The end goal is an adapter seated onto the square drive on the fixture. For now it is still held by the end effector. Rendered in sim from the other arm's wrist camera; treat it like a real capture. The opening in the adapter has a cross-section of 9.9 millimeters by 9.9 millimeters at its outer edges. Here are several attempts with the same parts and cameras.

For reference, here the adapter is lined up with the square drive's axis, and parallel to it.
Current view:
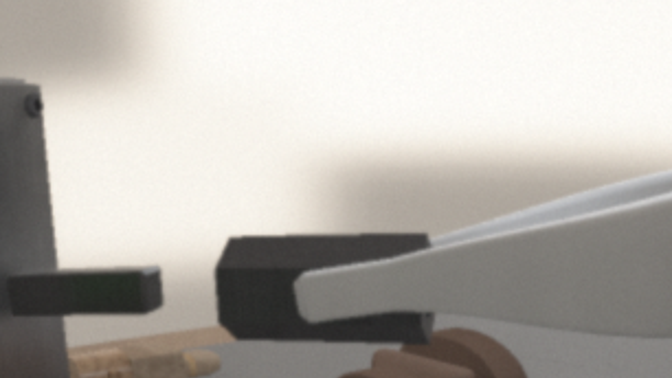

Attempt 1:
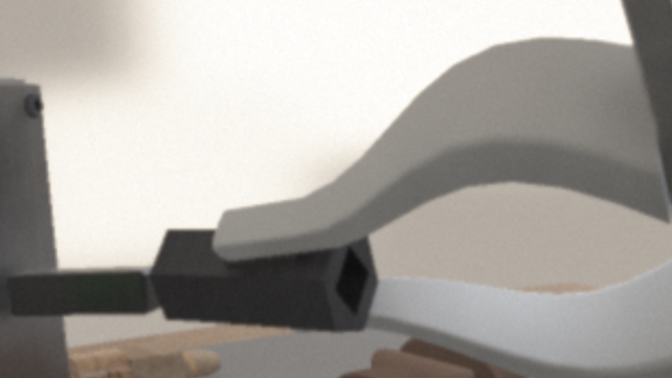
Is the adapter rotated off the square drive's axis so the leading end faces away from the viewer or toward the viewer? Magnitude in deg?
15° away

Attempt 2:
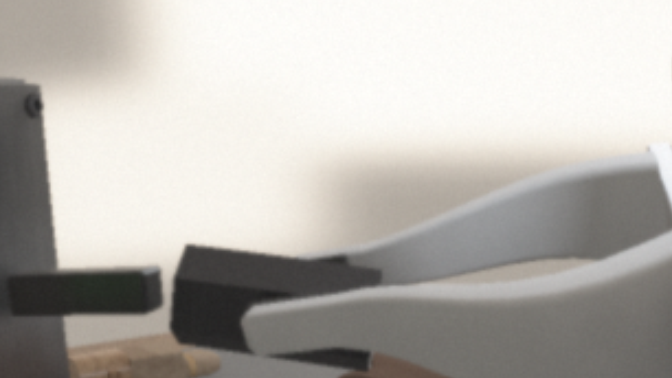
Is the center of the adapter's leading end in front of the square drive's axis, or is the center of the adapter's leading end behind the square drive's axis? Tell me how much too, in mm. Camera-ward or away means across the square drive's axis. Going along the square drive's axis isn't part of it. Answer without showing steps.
1 mm in front
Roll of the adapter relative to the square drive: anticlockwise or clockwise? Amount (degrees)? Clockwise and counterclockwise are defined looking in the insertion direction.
2° anticlockwise
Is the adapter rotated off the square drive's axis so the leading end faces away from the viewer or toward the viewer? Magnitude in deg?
12° toward

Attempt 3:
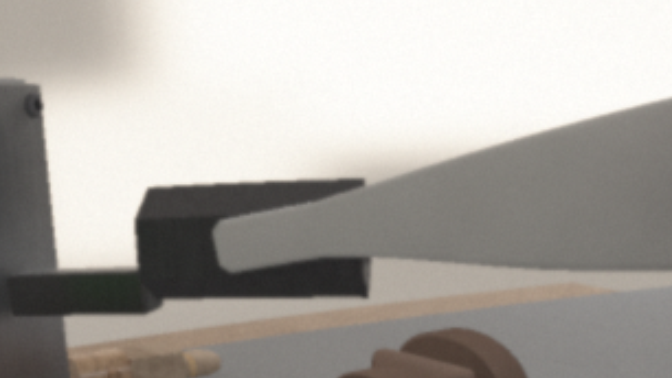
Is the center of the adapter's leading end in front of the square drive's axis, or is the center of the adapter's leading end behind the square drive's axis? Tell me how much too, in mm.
20 mm in front
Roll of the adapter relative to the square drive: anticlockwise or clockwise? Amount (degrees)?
0°
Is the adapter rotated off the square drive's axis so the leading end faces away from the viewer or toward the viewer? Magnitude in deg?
8° toward

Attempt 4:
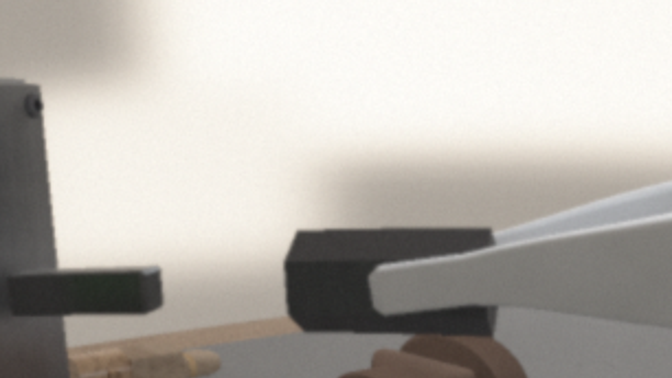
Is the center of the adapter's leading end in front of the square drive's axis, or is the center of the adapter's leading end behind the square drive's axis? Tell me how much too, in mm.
8 mm behind
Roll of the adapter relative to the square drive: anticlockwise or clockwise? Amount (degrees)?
0°
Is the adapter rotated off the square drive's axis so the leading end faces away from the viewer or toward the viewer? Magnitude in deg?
2° away

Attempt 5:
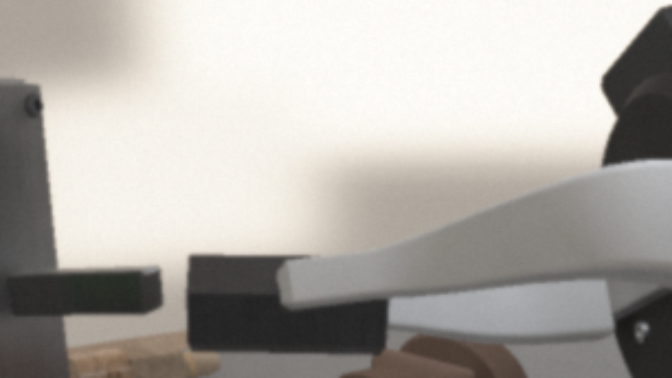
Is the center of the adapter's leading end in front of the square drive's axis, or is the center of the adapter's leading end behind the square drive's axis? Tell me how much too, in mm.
0 mm
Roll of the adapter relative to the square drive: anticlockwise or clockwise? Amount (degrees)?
9° anticlockwise
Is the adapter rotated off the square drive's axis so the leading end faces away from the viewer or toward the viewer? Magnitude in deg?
19° toward
